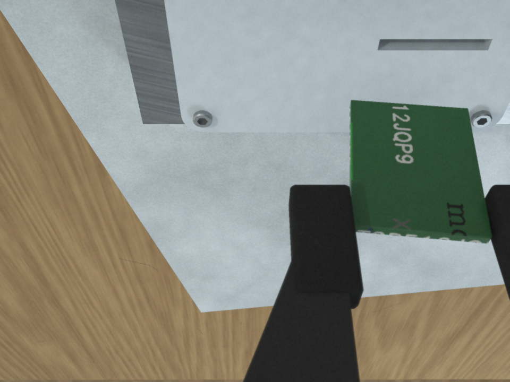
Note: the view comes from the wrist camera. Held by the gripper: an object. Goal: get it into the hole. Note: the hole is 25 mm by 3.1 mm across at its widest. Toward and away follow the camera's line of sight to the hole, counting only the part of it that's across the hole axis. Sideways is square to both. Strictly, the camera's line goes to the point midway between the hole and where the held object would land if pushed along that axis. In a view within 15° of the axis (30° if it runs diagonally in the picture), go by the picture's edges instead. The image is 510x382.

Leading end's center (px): (407, 107)
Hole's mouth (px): (434, 44)
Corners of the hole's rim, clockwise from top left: (379, 39), (492, 39), (487, 50), (377, 50)
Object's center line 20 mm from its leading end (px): (414, 181)
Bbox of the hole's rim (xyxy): [377, 39, 492, 50]
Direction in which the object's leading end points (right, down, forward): [0.11, -0.79, 0.60]
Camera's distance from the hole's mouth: 13.3 cm
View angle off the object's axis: 44°
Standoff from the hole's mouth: 16.9 mm
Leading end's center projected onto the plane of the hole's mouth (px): (395, 55)
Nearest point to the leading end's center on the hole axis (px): (450, 96)
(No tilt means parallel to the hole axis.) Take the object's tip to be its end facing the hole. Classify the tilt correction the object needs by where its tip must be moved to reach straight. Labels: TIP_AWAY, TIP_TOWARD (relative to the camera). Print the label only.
TIP_TOWARD
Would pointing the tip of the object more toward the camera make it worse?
No
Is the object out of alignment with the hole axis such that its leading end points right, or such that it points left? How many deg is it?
Right, 6°
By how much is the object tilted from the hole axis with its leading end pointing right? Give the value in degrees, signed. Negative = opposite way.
6
